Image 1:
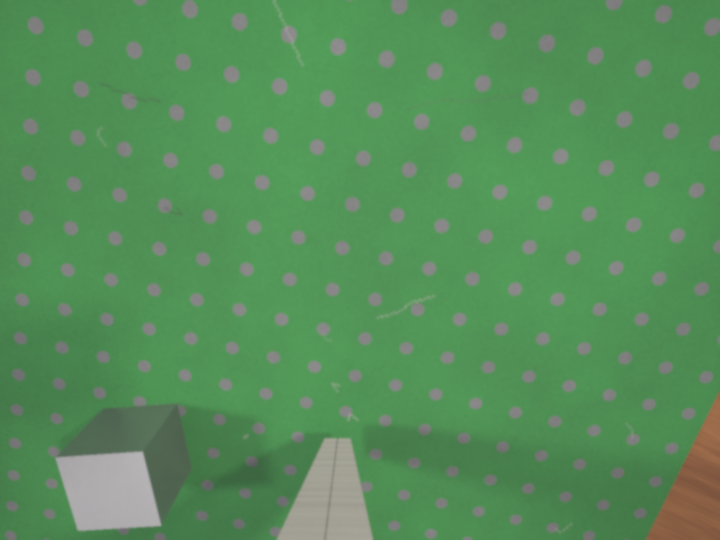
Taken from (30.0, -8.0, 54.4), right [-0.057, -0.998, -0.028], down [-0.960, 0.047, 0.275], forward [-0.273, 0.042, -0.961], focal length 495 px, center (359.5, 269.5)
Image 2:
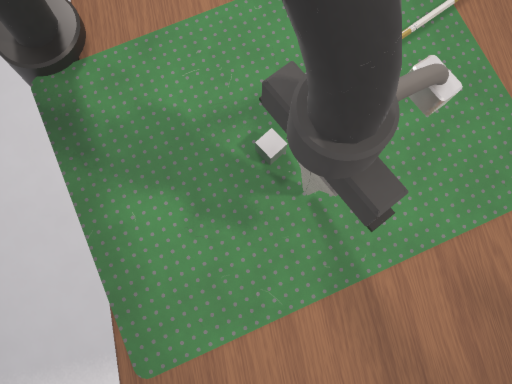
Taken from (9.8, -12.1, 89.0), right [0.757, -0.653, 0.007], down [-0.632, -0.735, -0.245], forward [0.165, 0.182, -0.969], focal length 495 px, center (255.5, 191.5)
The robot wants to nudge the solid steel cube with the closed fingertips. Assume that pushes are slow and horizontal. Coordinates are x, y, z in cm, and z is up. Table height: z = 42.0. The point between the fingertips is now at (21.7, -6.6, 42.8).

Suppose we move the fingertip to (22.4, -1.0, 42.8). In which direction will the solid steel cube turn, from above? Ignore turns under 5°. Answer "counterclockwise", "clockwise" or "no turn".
counterclockwise

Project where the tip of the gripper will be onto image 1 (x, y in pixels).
(131, 434)

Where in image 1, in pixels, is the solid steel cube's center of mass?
(130, 463)

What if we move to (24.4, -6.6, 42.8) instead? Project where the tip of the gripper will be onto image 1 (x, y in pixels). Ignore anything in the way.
(331, 360)

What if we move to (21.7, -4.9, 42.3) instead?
(280, 442)
